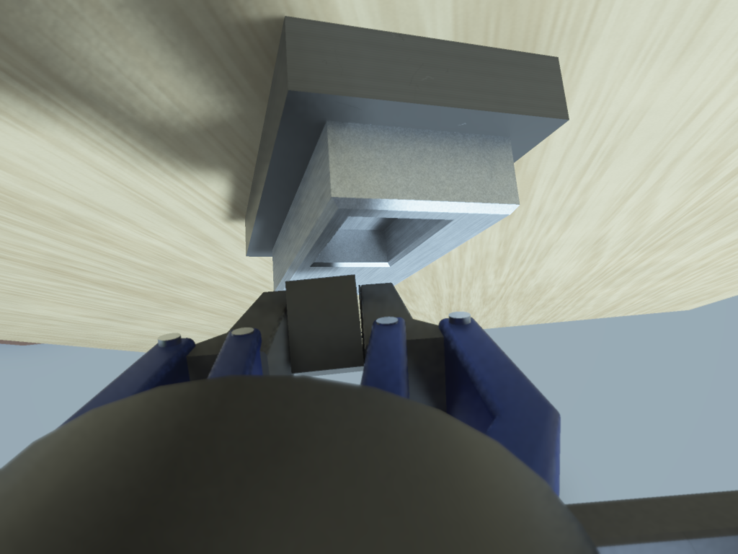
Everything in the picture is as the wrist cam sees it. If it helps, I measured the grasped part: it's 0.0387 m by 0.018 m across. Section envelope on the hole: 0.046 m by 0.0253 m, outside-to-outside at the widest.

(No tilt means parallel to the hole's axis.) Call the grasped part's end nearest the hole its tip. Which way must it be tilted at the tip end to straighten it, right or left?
right
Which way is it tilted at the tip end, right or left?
left
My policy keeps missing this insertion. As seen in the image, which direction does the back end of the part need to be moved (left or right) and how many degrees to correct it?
Left, 2 degrees
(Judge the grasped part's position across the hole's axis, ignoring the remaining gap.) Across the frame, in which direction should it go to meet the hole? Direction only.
right
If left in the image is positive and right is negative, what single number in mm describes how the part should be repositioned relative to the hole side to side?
-14.4 mm
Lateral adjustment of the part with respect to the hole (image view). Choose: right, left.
Right
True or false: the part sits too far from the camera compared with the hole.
True
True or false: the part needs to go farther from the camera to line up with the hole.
False
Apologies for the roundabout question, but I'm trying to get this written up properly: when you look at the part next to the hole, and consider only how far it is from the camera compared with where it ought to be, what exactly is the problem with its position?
It's too far from the camera
